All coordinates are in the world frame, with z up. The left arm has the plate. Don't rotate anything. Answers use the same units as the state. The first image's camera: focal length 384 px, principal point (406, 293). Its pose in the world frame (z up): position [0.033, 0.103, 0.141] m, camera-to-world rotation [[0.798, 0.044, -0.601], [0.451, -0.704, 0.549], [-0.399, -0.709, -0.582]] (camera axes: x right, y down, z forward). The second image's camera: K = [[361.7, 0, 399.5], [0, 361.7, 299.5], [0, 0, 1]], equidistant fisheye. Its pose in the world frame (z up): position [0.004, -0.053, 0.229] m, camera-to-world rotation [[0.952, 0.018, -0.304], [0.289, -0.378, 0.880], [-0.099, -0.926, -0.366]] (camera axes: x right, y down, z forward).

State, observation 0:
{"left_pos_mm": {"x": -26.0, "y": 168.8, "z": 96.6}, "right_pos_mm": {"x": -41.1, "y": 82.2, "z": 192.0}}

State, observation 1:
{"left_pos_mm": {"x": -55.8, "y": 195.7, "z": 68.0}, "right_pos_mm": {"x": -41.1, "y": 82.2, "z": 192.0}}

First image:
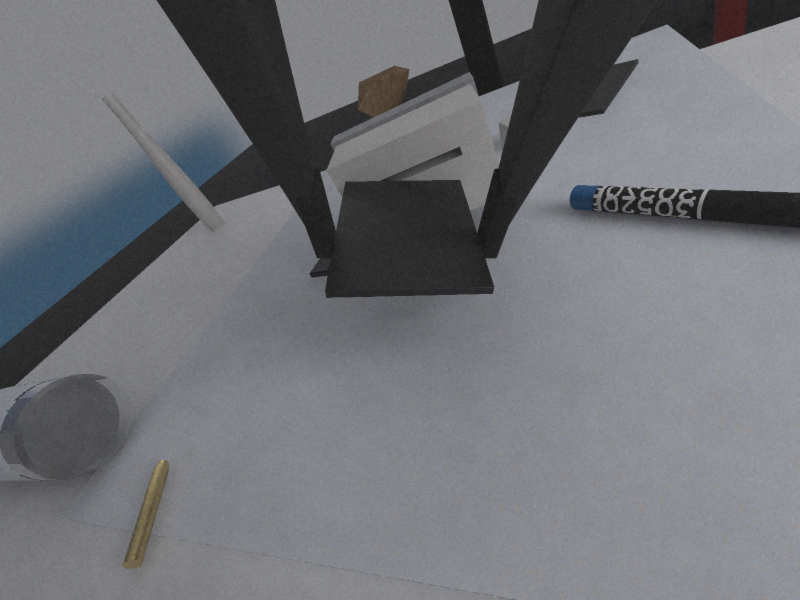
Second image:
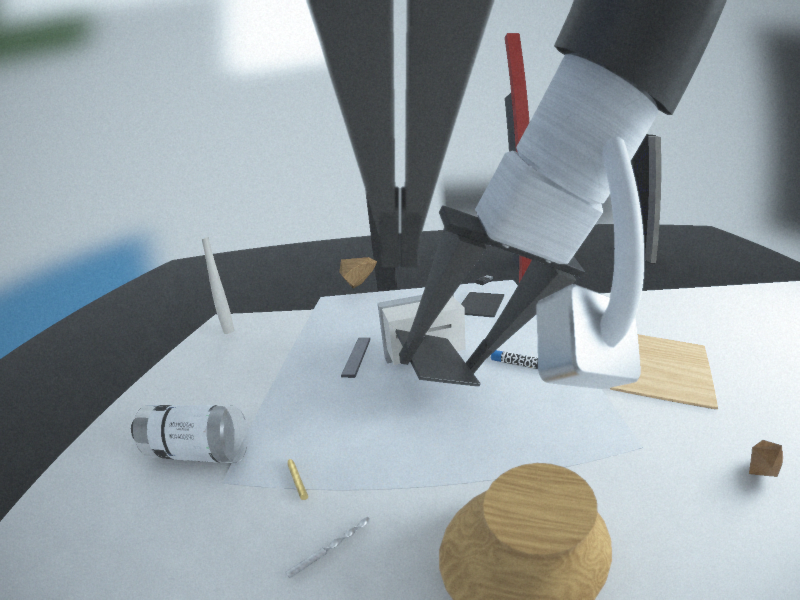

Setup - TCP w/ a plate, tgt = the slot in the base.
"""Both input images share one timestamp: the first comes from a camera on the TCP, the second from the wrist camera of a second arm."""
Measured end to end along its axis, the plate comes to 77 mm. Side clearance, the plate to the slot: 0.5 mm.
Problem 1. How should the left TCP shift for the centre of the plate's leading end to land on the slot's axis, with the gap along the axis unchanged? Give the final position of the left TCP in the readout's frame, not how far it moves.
{"x": -53.5, "y": 197.0, "z": 71.2}
